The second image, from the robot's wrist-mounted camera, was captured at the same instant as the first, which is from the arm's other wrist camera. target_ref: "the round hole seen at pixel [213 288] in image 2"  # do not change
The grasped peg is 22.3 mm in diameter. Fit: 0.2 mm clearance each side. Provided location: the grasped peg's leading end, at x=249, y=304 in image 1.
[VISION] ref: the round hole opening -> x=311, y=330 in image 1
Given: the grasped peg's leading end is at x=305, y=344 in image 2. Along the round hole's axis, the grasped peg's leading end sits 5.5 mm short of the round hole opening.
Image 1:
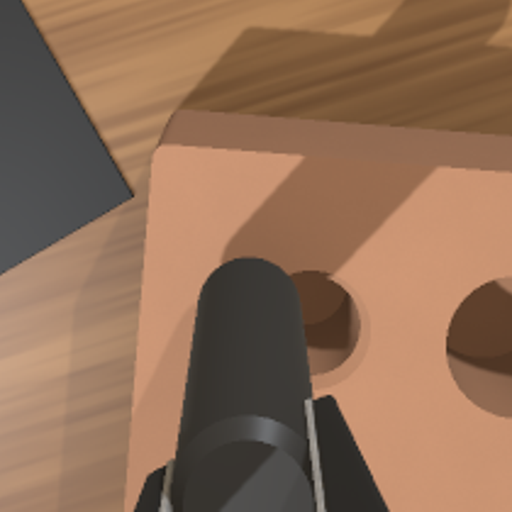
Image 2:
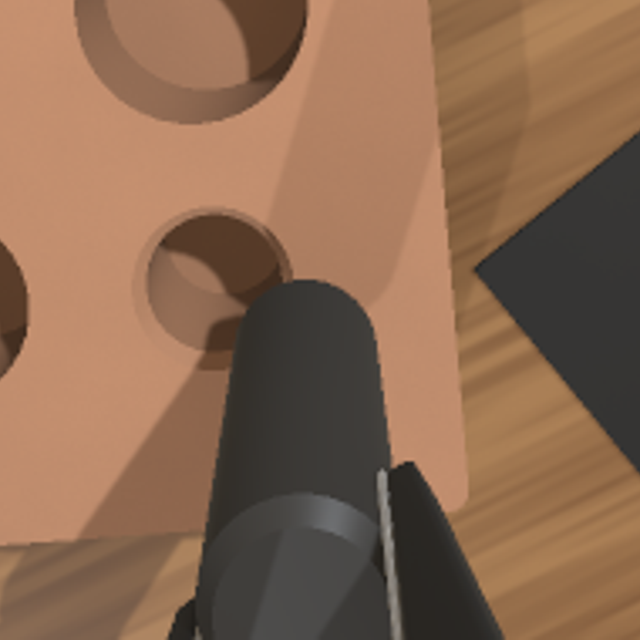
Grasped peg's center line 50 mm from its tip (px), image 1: x=248, y=485
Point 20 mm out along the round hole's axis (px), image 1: x=320, y=387
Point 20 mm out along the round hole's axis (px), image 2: x=198, y=352
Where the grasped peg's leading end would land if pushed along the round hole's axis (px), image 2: x=306, y=327
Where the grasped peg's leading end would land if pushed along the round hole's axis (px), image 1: x=249, y=291

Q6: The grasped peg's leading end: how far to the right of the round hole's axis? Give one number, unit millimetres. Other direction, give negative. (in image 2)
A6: 15.8

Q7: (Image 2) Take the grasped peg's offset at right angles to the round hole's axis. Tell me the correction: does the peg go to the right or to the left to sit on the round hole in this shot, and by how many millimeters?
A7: To the left, 15.8 millimeters

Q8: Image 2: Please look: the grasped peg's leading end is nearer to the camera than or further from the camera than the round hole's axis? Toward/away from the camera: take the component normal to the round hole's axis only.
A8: Further

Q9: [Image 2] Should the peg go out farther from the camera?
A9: No

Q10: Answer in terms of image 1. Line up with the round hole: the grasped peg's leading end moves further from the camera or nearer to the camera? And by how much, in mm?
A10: Further, 9.6 mm

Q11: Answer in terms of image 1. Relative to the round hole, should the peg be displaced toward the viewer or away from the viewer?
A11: Away from the viewer
